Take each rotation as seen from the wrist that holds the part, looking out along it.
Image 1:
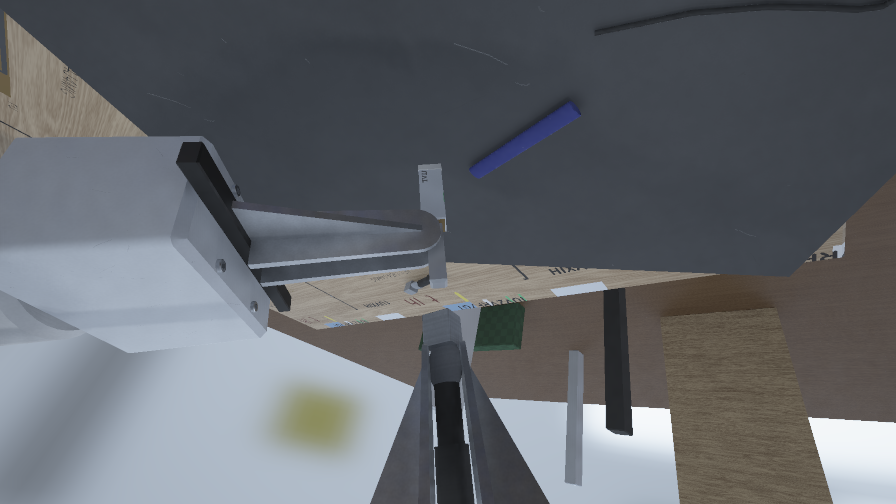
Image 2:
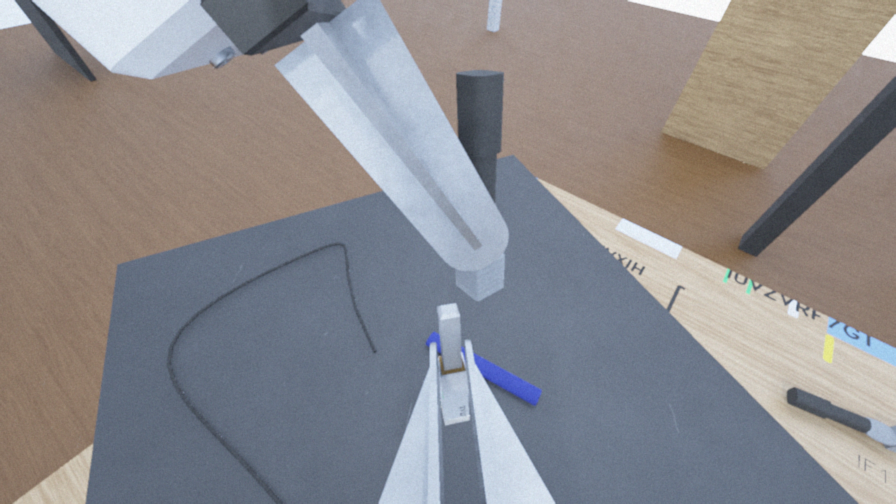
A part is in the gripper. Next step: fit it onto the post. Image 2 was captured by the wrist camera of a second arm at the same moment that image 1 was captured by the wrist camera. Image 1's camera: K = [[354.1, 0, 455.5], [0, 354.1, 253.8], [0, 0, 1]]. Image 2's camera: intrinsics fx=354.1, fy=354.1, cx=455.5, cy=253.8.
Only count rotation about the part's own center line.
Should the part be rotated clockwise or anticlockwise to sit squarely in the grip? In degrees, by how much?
Clockwise, 25.7°
